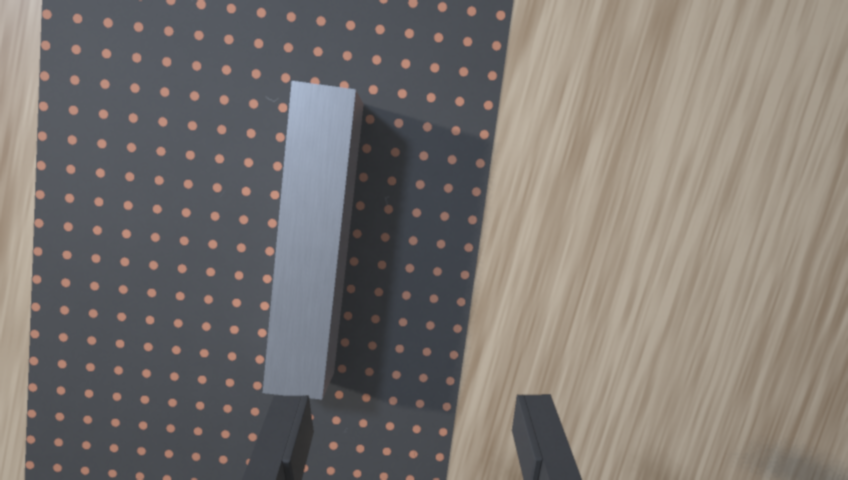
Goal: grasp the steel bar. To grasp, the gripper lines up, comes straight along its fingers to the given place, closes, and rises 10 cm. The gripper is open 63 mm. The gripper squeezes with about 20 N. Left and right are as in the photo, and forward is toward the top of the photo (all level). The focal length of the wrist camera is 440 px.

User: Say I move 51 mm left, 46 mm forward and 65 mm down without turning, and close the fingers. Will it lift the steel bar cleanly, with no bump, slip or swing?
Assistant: No

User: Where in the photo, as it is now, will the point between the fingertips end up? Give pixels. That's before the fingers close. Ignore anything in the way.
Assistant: (299, 243)

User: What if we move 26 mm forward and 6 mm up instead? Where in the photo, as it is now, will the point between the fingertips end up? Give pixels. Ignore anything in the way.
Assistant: (413, 338)

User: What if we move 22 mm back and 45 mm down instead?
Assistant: (413, 410)

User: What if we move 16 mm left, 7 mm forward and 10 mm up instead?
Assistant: (356, 406)

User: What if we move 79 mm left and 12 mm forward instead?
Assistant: (153, 376)

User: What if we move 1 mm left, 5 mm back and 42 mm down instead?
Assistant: (410, 373)

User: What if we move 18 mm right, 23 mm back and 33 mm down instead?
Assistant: (460, 427)

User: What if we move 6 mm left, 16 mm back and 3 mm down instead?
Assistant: (394, 456)
